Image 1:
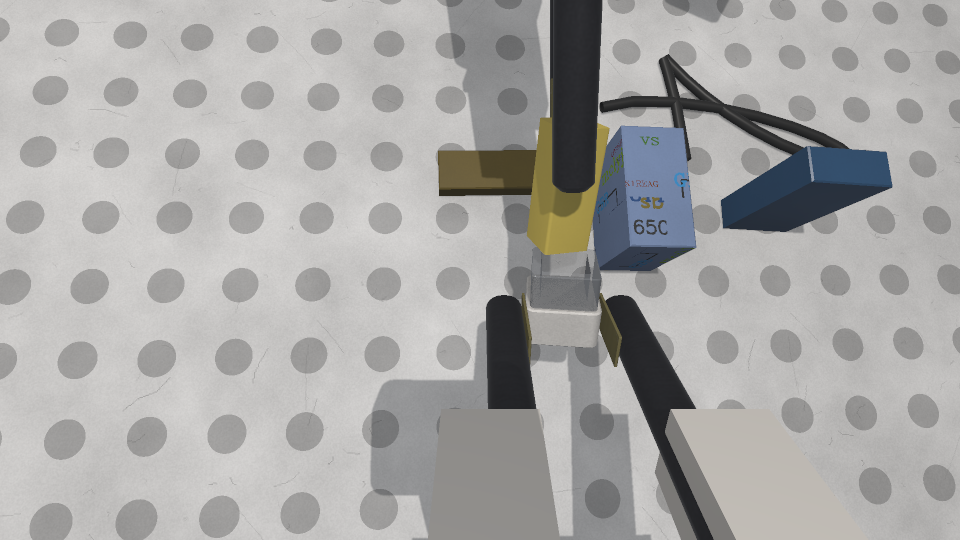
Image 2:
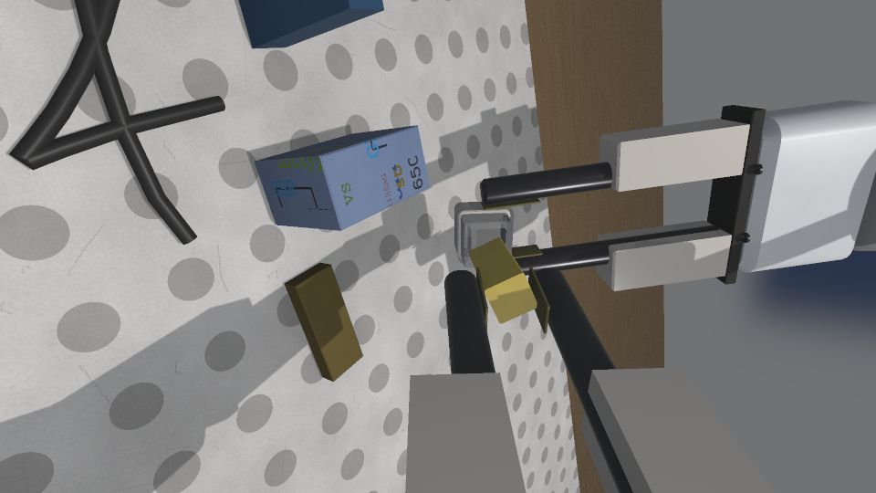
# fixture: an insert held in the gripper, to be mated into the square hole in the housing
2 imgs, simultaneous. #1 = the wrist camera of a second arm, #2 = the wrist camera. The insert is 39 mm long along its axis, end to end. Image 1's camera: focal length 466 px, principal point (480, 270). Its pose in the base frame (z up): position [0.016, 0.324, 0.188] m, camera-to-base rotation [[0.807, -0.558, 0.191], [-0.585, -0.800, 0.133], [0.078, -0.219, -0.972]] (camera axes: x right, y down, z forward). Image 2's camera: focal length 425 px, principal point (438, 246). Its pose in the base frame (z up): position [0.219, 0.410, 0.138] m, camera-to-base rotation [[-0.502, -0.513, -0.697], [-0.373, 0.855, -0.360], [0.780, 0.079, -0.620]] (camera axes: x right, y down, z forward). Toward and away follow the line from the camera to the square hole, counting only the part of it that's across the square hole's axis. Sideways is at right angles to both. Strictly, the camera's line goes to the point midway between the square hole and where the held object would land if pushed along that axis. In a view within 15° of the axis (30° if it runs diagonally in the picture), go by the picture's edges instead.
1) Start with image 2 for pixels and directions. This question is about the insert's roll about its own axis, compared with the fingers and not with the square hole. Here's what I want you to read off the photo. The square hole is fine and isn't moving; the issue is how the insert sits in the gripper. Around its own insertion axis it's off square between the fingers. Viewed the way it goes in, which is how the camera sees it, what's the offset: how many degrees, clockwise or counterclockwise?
25 degrees counterclockwise
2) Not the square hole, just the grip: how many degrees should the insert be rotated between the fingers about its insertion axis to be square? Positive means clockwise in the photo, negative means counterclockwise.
25°
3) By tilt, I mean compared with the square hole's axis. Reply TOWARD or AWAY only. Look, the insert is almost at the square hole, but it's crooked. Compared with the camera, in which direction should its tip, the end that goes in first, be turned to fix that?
TOWARD
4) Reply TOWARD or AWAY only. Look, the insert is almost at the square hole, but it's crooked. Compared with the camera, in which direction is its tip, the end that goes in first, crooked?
AWAY
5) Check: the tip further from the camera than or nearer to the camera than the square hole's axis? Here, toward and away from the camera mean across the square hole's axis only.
Further
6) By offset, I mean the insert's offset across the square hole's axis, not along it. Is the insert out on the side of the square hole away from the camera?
Yes
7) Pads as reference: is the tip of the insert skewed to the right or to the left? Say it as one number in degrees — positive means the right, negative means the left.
-3
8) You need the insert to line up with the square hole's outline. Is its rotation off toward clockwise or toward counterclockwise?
It's off toward counterclockwise.
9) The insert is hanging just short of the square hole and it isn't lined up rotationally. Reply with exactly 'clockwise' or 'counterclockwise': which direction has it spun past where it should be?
counterclockwise
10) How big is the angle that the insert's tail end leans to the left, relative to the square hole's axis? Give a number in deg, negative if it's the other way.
-1
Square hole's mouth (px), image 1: (565, 261)
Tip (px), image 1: (556, 242)
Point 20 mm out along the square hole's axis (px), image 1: (570, 206)
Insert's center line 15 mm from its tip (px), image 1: (562, 200)
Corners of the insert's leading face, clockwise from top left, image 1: (525, 234), (566, 231), (588, 250), (544, 255)
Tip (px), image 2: (490, 258)
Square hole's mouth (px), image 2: (488, 245)
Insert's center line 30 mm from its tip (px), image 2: (505, 287)
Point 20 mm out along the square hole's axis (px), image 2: (497, 264)
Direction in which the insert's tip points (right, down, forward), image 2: [-0.07, -0.34, 0.94]
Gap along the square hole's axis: 7 mm
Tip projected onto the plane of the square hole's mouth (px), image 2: (487, 252)
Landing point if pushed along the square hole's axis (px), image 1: (554, 261)
